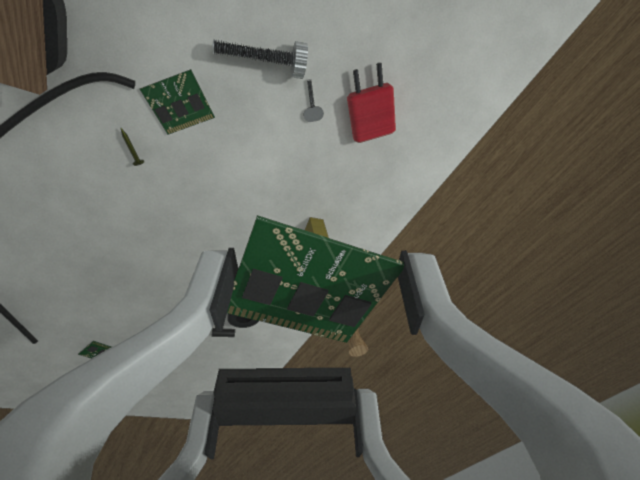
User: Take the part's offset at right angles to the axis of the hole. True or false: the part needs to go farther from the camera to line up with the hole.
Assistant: False
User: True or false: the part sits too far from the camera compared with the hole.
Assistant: True
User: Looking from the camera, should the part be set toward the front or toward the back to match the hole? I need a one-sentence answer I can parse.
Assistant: It should be set toward the front.
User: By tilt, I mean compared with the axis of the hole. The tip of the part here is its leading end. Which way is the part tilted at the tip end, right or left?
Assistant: Left
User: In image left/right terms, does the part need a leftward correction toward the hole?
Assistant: Yes
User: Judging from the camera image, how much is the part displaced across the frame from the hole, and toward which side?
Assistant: 2.7 mm toward the right
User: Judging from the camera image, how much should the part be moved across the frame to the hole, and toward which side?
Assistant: 2.7 mm toward the left
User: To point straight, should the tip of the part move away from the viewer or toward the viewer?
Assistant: toward
